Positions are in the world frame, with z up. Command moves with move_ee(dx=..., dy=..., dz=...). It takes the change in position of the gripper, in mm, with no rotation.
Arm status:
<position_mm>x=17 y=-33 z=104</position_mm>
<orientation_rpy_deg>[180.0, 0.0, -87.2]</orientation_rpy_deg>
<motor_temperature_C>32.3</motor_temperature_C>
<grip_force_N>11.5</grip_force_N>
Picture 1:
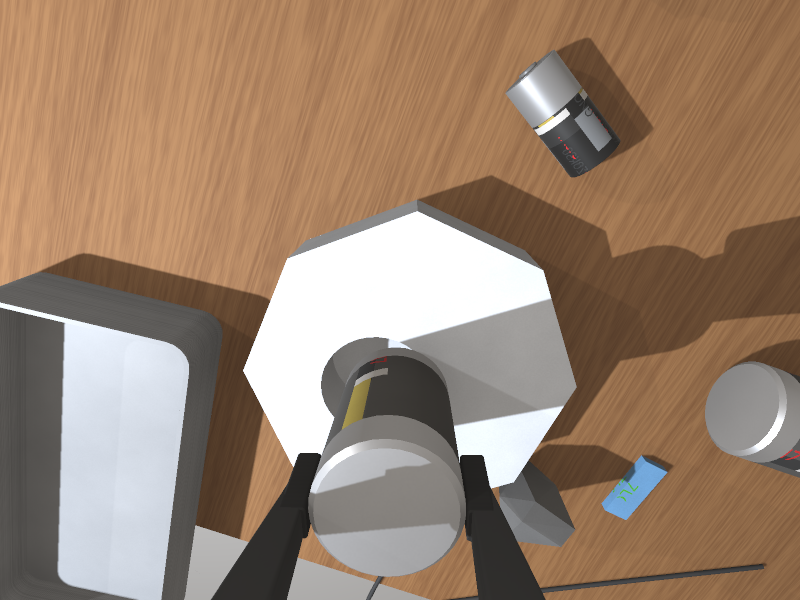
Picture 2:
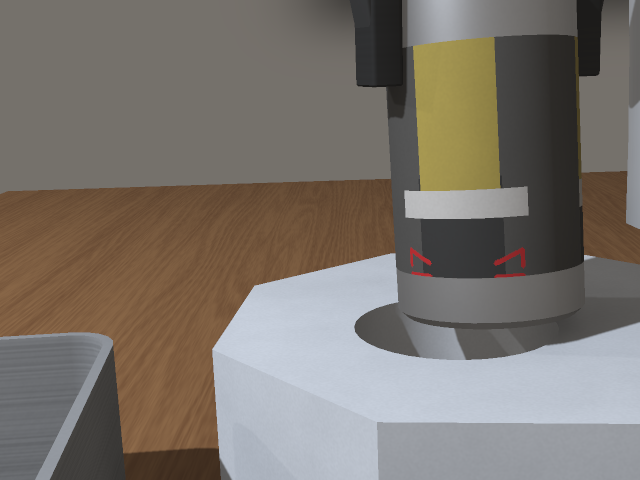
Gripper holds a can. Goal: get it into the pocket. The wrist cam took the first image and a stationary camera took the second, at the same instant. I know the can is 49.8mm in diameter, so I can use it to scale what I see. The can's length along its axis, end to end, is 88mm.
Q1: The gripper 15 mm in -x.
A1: move_ee(dx=-15, dy=0, dz=0)

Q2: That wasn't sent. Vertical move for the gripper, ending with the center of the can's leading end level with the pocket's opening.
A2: move_ee(dx=0, dy=0, dz=-3)
